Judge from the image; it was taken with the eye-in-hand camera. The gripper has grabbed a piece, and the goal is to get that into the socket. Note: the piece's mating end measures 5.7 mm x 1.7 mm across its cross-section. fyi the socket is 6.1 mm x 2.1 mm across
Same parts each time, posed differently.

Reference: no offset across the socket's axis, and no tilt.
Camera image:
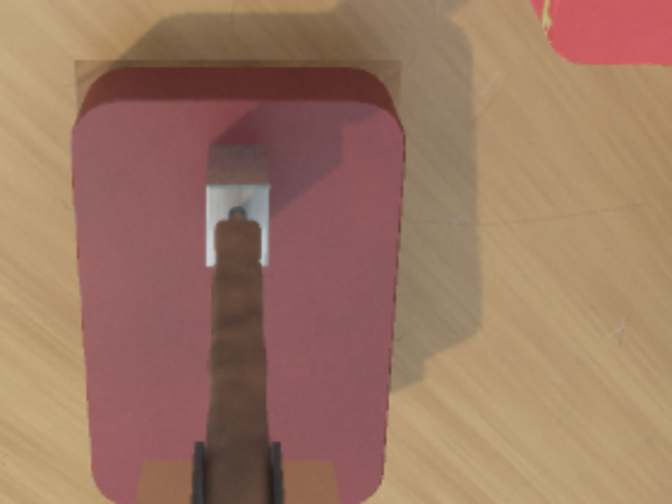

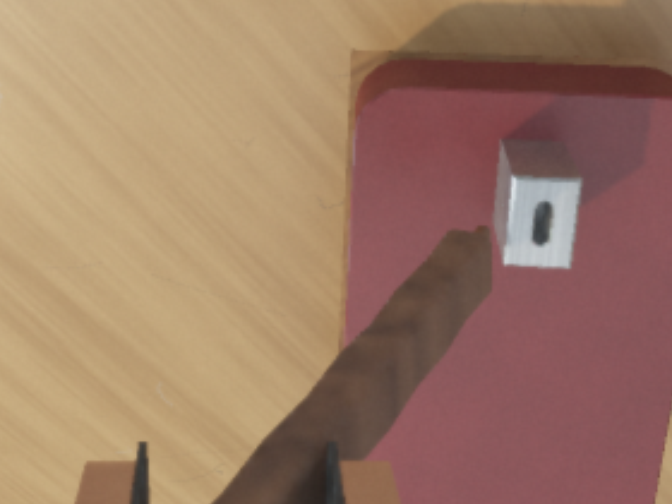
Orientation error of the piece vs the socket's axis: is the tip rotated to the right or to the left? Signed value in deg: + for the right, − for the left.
+24
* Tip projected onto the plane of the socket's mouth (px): x=485, y=240
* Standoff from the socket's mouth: 0 mm

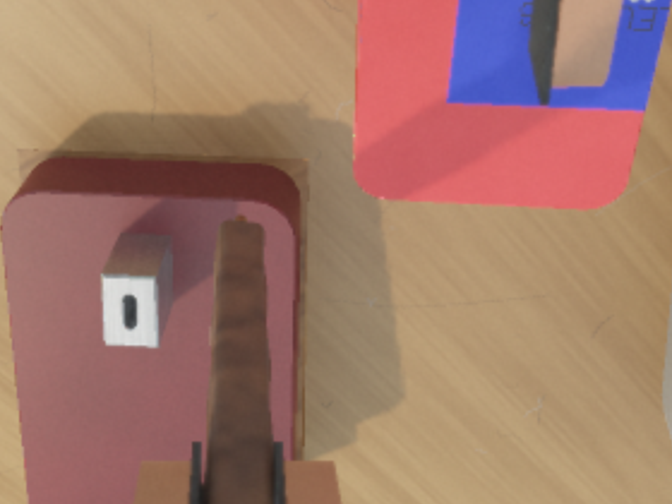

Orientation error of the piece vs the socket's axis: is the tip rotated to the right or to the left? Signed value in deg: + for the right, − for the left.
-6
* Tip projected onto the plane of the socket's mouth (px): x=246, y=199
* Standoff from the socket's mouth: 10 mm

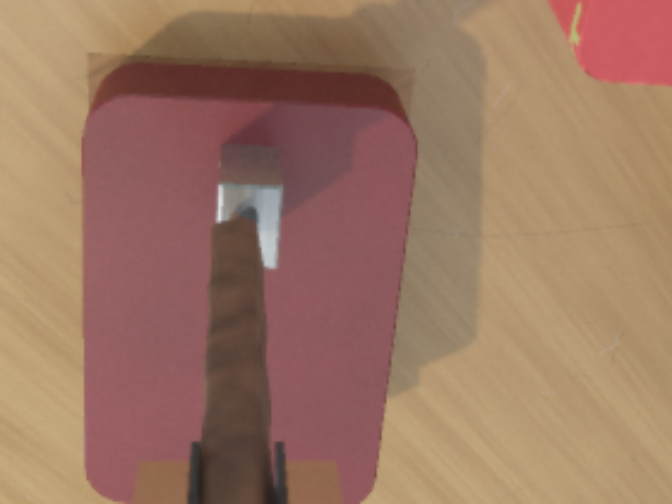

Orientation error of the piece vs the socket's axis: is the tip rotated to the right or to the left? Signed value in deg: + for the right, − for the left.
0
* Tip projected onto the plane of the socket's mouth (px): x=237, y=227
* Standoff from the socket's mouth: 0 mm

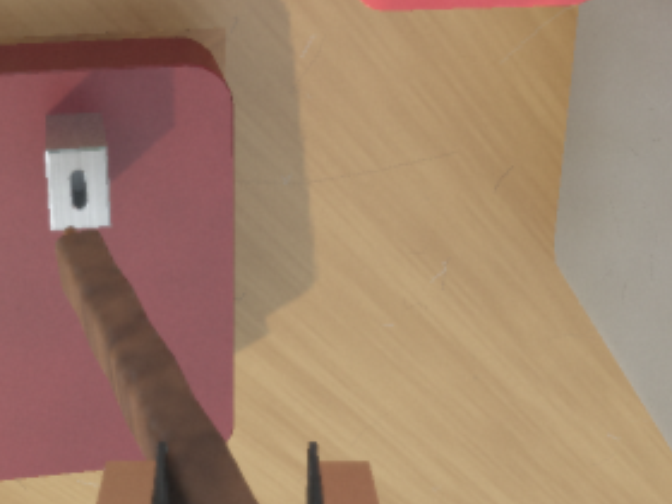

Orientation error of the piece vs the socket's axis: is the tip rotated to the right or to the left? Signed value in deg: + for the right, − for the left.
-11
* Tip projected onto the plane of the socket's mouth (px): x=68, y=207
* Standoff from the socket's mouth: 11 mm

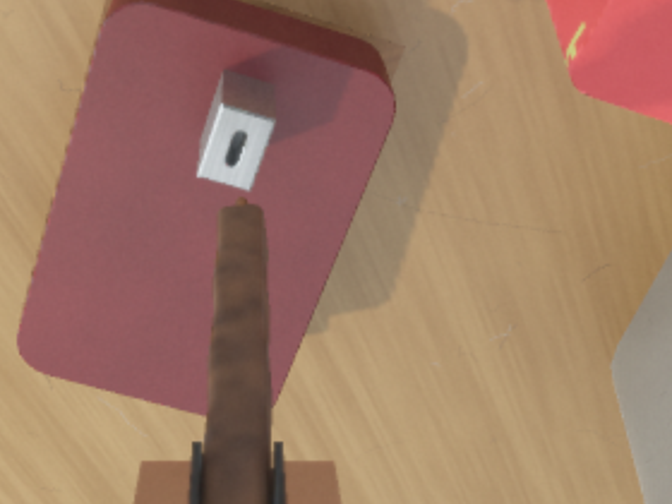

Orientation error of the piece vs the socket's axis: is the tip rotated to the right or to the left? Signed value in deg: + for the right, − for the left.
0
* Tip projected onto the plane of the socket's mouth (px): x=244, y=155
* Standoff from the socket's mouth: 18 mm

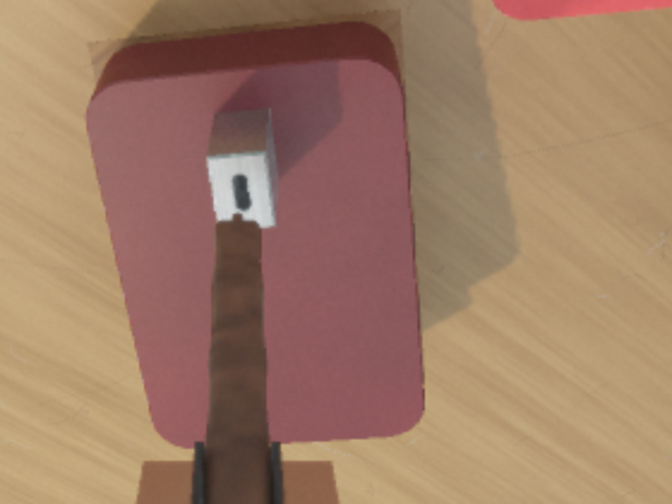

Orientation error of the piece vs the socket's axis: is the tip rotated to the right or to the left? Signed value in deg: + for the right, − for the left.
-3
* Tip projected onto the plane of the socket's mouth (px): x=241, y=193
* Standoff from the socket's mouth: 10 mm

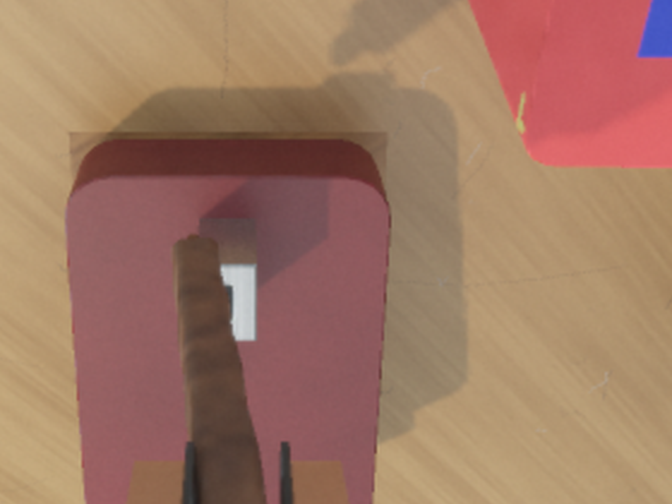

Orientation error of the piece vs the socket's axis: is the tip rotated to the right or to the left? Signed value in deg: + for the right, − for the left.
-5
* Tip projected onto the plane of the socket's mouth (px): x=192, y=248
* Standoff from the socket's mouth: 0 mm
